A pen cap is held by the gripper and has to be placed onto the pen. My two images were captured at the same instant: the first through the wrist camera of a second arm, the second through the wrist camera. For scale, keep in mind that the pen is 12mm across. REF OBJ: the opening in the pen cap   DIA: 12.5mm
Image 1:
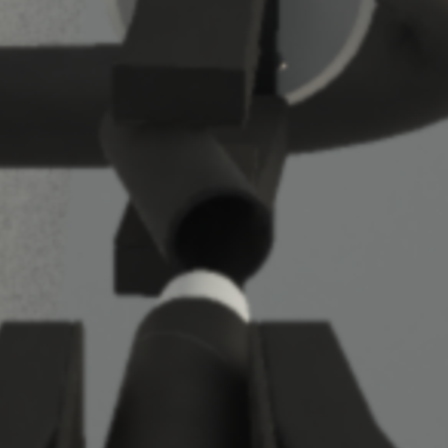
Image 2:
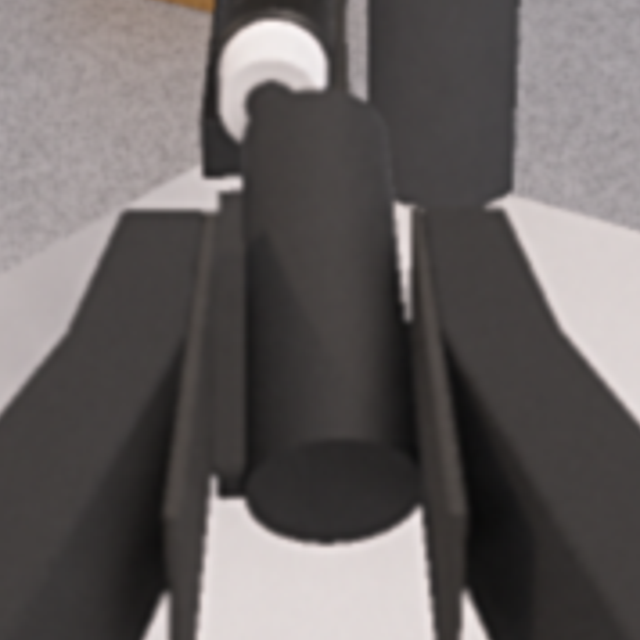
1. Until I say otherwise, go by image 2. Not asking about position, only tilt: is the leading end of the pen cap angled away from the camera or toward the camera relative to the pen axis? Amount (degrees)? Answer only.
Toward, 21 deg
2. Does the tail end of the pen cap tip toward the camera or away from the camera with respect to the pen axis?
Away
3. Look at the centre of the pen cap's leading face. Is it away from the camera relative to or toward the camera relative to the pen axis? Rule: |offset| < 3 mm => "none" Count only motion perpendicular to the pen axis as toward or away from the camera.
none
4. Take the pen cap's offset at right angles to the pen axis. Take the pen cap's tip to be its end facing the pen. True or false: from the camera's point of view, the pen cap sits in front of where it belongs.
True
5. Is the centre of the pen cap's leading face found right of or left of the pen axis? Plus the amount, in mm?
Right, 4.6 mm
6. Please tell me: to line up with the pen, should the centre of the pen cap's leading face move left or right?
Left
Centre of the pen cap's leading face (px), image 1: [221, 240]
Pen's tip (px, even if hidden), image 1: [207, 290]
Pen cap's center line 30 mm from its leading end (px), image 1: [161, 152]
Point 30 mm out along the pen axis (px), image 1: [223, 199]
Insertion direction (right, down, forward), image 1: [-0.11, 0.21, -0.97]
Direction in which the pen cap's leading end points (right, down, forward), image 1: [0.25, 0.24, -0.94]
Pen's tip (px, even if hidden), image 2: [269, 130]
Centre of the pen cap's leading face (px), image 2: [314, 138]
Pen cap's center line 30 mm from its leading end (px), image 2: [328, 394]
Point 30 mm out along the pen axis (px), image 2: [261, 278]
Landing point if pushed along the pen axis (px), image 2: [314, 118]
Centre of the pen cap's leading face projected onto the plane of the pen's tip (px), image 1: [218, 256]
